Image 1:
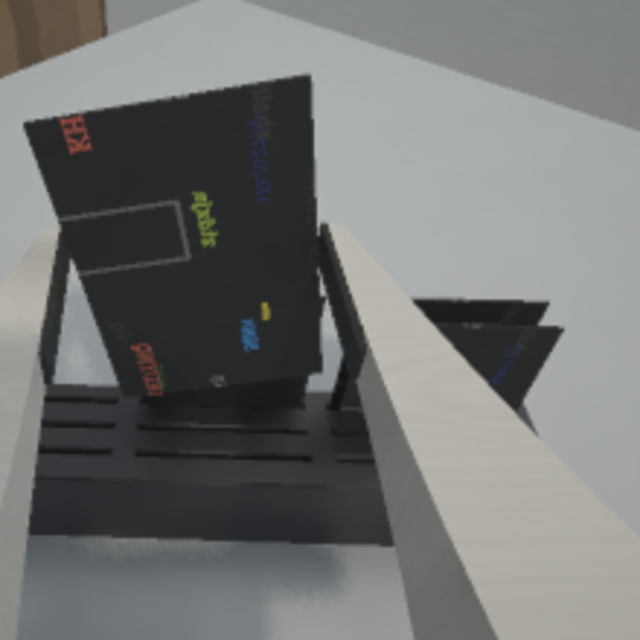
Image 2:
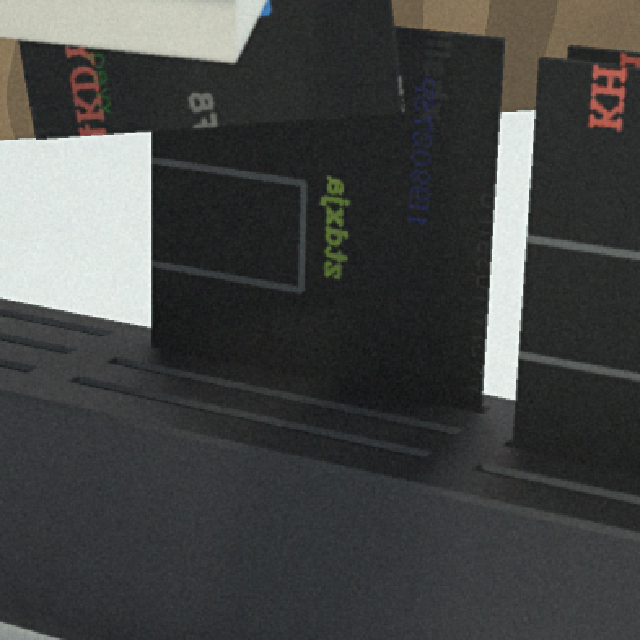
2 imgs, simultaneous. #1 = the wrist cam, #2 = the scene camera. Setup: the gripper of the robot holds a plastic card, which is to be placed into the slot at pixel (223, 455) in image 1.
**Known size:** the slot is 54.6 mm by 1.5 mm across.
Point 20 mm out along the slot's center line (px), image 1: (227, 417)

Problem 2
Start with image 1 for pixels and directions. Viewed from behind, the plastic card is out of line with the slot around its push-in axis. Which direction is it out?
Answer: Counterclockwise

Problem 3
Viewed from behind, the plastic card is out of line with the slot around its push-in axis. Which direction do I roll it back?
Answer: Clockwise

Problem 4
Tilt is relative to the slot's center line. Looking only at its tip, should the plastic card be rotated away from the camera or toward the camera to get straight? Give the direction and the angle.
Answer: Toward the camera, 1.7°

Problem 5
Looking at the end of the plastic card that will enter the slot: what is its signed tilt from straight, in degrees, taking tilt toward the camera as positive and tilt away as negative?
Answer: -1.7°
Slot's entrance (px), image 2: (241, 415)
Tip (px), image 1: (221, 385)
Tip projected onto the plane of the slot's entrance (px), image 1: (214, 467)
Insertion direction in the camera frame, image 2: [-0.02, 0.94, 0.35]
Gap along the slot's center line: 40.6 mm
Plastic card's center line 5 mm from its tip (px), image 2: (205, 88)
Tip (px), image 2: (211, 126)
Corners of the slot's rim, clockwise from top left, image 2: (78, 381), (84, 378), (419, 451), (414, 454)

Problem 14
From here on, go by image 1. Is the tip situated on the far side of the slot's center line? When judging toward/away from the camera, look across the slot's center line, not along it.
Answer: No

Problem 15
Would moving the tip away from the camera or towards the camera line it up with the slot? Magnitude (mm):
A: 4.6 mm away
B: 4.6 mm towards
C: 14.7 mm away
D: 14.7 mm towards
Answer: A
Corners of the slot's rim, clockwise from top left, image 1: (139, 450), (307, 455), (308, 459), (139, 454)
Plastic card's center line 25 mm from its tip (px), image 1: (209, 322)
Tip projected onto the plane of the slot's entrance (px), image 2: (208, 420)
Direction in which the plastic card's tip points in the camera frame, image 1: [0.17, 0.74, 0.66]

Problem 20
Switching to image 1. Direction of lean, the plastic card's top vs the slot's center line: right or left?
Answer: Left

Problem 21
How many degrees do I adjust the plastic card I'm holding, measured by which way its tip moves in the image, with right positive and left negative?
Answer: -10.0°
